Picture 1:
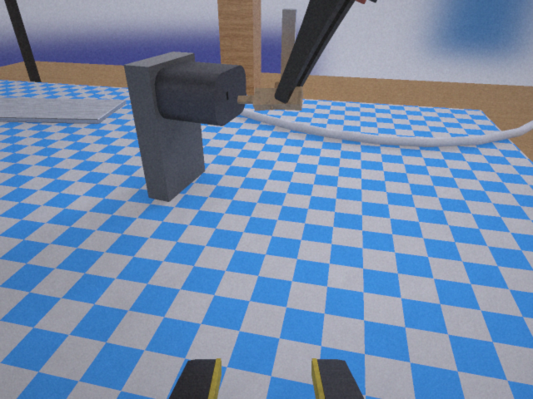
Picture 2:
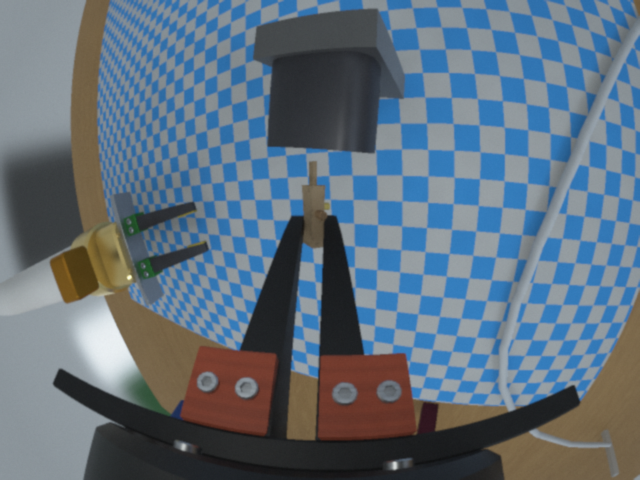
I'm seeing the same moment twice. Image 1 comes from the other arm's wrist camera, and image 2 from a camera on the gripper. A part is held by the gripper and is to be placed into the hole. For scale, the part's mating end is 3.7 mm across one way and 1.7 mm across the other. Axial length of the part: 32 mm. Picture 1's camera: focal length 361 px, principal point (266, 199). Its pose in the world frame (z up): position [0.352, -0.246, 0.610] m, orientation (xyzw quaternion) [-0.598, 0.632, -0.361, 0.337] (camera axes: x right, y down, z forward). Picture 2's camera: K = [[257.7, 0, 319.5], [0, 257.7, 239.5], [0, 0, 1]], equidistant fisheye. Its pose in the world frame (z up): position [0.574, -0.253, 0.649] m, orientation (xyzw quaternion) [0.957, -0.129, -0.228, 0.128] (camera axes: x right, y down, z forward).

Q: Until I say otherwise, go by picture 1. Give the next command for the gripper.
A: Tilt the part's rear end 7° down in the image and 5° towards the camera, pivoting on its tip. Turn it 48° counterclockwise, as seen from its rear end. Move the part 1.2 mm up in the image and 2.2 mm towards the camera. Then guide it straight in.
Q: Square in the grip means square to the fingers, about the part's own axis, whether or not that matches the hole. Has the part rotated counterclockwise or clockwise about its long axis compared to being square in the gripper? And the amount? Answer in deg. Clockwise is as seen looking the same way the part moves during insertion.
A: Can't tell exactly from this view: somewhere between 44° clockwise and 13° clockwise. A closer look or another angle would help.
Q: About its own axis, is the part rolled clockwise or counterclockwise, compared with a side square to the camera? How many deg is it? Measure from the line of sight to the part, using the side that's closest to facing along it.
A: Hard to tell from this view: probably between 76° clockwise and 16° clockwise. A closer look or another angle would help.
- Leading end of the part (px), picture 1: (238, 99)
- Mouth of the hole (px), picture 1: (227, 96)
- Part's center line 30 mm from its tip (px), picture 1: (297, 98)
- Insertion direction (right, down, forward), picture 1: [-0.94, -0.18, 0.29]
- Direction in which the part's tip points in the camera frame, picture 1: [-0.97, -0.05, 0.24]
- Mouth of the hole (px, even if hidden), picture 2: (307, 147)
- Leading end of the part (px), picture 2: (312, 161)
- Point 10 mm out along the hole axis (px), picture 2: (305, 174)
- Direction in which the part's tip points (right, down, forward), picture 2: [-0.01, -0.97, -0.24]
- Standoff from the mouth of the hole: 5.0 mm
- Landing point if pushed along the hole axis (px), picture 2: (313, 148)
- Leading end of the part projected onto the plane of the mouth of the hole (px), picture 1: (229, 98)
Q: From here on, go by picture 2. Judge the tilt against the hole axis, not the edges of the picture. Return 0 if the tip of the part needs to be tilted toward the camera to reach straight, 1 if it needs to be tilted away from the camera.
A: 0
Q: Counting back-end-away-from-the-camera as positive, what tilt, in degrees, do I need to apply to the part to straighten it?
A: 7 degrees
